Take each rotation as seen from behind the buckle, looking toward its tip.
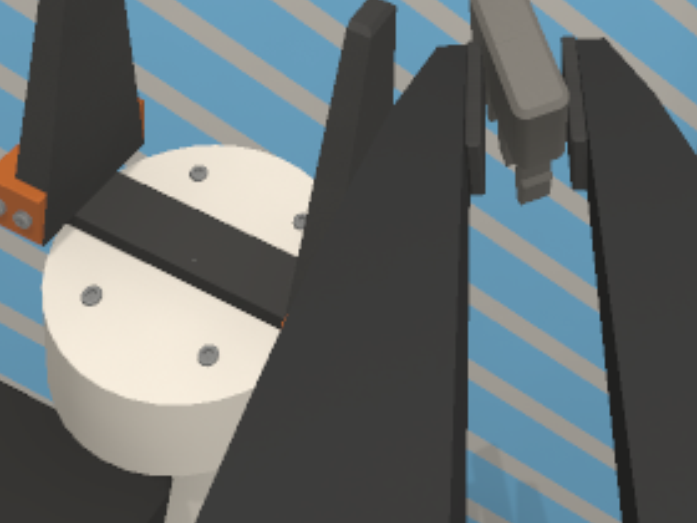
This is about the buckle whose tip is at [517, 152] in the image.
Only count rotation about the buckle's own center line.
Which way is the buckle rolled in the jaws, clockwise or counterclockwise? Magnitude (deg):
Counterclockwise, 17.4°
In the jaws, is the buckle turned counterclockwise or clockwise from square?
Counterclockwise
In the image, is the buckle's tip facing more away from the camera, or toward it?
Away
